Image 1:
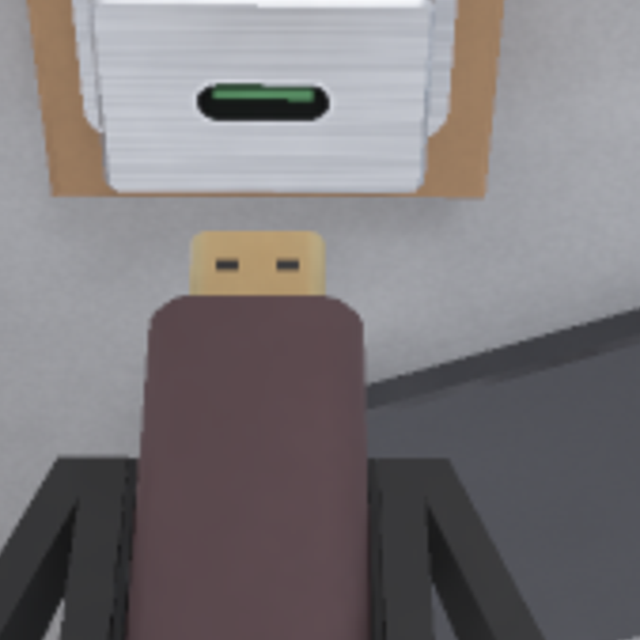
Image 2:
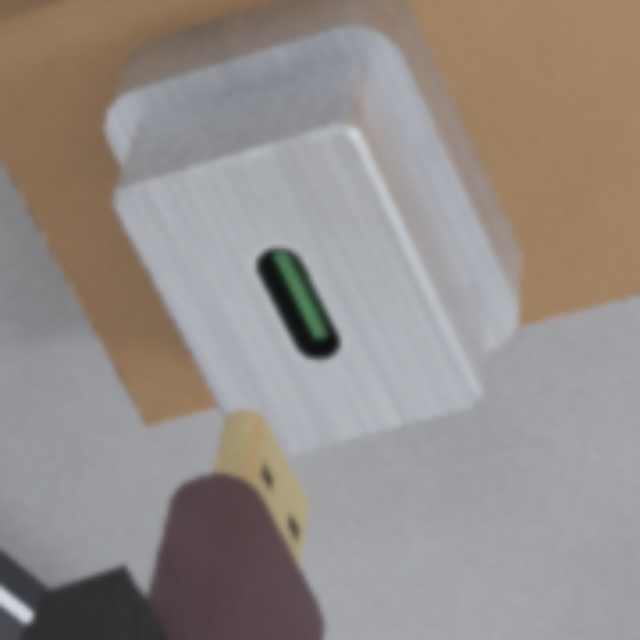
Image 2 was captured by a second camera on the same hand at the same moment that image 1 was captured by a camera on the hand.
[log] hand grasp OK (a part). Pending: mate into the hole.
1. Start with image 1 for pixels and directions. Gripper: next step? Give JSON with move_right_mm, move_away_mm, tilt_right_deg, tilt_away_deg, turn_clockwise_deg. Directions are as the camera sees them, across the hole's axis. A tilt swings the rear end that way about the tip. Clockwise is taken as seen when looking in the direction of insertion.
{"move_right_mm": 0.1, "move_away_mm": -0.1, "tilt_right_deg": 0, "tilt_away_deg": 0, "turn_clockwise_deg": 0}
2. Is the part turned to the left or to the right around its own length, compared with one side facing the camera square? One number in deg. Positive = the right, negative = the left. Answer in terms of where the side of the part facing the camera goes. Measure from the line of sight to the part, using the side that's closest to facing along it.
-2
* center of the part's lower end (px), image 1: (258, 242)
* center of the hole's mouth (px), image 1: (263, 102)
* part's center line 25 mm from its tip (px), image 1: (250, 561)
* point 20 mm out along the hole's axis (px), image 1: (257, 316)
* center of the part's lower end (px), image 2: (267, 462)
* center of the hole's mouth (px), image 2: (298, 304)
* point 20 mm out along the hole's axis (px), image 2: (252, 553)
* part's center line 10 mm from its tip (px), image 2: (241, 605)
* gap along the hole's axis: 13.5 mm
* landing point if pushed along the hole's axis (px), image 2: (297, 303)
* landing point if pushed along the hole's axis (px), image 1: (261, 103)
